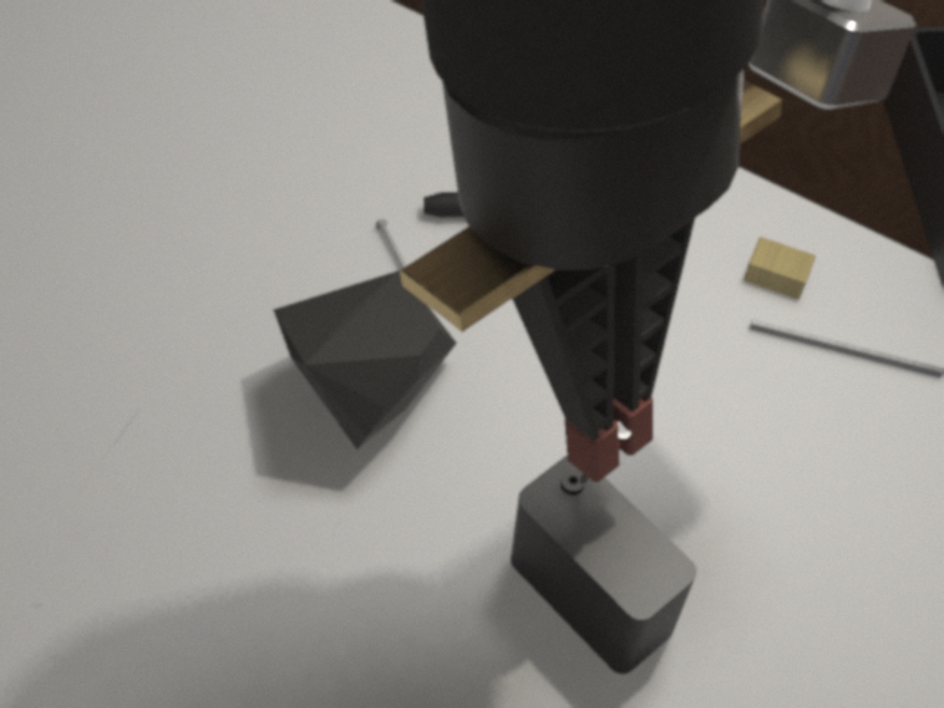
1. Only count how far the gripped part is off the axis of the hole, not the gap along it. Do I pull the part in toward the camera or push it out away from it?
Push it out away from the camera, 2 mm.
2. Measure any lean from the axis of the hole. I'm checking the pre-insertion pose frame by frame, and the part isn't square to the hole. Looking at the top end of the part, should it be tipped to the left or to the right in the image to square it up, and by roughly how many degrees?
To the left, about 12°
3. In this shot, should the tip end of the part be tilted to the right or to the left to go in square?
It should be tilted to the right.
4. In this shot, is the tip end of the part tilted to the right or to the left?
It's tilted to the left.
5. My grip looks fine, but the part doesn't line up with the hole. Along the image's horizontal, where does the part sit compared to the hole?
To the right of it.
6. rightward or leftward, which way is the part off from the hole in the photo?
rightward
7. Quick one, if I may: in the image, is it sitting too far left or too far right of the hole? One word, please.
right
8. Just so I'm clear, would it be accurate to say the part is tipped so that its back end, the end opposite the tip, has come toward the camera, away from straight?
Yes
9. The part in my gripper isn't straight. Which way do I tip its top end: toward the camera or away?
Away from the camera.
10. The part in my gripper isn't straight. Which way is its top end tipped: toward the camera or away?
Toward the camera.
